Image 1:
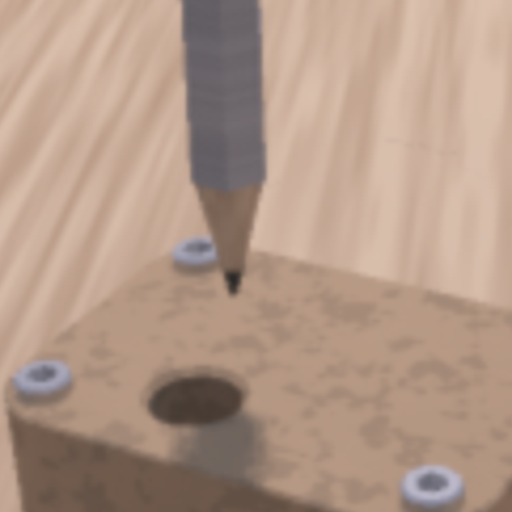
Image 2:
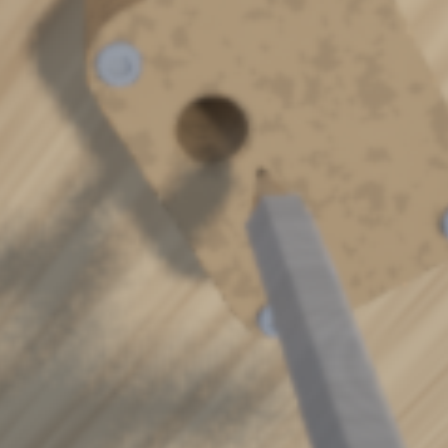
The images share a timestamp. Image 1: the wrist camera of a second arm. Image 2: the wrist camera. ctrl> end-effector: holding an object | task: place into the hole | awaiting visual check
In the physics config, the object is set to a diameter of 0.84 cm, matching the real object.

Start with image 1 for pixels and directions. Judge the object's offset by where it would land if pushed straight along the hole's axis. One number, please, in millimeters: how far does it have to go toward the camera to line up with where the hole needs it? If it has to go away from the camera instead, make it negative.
+1 mm
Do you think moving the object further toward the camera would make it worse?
No
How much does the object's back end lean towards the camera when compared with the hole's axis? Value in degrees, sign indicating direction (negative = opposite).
1
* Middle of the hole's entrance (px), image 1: (195, 395)
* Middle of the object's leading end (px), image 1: (233, 294)
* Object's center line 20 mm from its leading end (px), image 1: (226, 116)
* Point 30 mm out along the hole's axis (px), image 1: (168, 133)
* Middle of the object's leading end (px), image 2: (260, 169)
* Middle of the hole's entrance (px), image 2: (212, 132)
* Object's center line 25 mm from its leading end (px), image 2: (297, 272)
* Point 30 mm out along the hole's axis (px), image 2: (239, 238)
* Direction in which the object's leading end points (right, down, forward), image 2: [-0.02, -0.45, 0.89]
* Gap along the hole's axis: 11 mm
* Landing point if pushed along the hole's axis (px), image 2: (249, 136)
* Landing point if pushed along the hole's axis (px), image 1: (241, 383)
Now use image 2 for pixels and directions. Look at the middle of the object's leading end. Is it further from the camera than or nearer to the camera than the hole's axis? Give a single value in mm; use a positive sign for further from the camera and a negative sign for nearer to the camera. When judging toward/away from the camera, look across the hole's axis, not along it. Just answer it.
2
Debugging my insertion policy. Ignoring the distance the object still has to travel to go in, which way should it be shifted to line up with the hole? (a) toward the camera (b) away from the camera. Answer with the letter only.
a
